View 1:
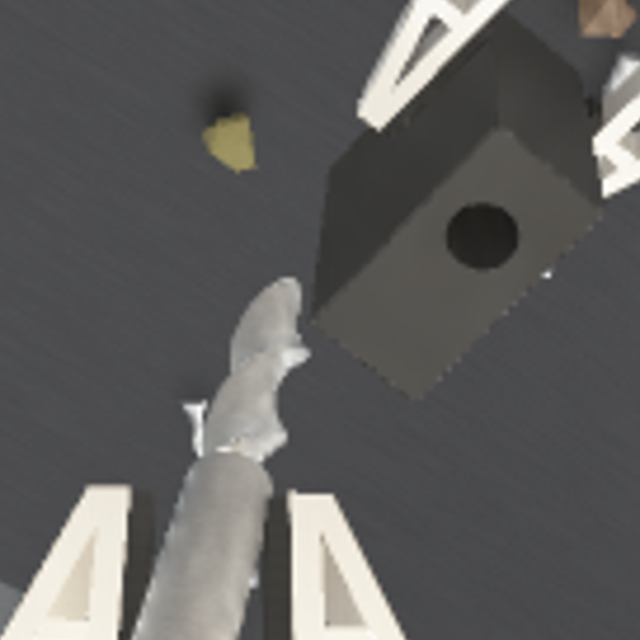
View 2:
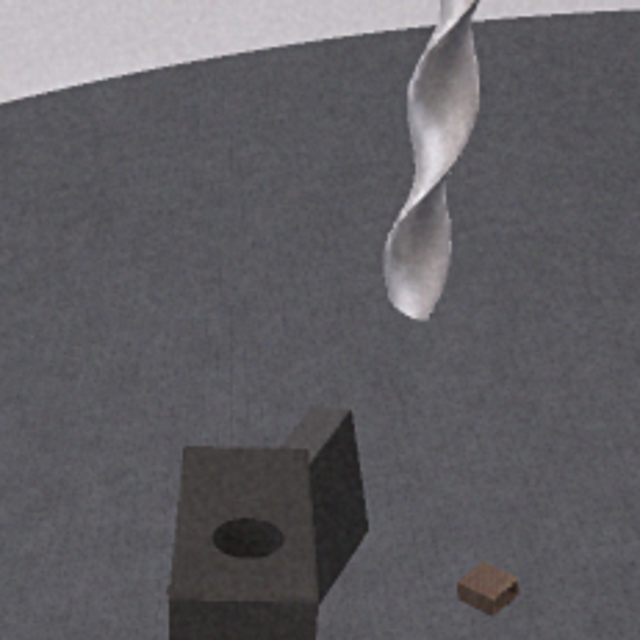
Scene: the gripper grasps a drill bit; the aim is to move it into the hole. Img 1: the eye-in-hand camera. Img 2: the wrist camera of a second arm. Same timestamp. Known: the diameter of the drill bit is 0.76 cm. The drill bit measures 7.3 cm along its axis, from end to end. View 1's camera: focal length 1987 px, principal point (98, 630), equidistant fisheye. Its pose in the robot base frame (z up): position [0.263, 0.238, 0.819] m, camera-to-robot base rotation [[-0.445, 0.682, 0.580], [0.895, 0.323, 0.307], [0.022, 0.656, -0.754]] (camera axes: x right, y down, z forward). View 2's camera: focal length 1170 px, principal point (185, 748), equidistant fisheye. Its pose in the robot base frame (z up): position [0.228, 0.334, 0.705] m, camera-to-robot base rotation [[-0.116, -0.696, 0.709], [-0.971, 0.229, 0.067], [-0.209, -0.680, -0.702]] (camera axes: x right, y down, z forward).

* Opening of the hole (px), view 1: (482, 236)
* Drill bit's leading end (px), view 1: (281, 309)
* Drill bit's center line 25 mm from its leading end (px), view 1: (252, 411)
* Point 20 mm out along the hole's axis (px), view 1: (485, 314)
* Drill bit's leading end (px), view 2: (408, 306)
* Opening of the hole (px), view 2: (248, 538)
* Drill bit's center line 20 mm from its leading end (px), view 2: (435, 143)
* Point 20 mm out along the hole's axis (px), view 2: (250, 386)
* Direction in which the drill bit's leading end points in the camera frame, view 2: [-0.06, 0.68, 0.73]
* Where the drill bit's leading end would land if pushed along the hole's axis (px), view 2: (391, 490)
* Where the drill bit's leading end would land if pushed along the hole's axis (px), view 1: (297, 211)
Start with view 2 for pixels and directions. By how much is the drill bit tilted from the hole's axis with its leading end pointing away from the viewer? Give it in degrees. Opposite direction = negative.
2
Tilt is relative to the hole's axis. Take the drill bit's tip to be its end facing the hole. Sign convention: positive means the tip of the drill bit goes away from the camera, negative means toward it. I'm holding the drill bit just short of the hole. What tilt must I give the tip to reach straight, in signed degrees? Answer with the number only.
-2
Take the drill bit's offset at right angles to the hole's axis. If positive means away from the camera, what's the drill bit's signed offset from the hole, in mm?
+13 mm
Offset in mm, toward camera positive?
-13 mm
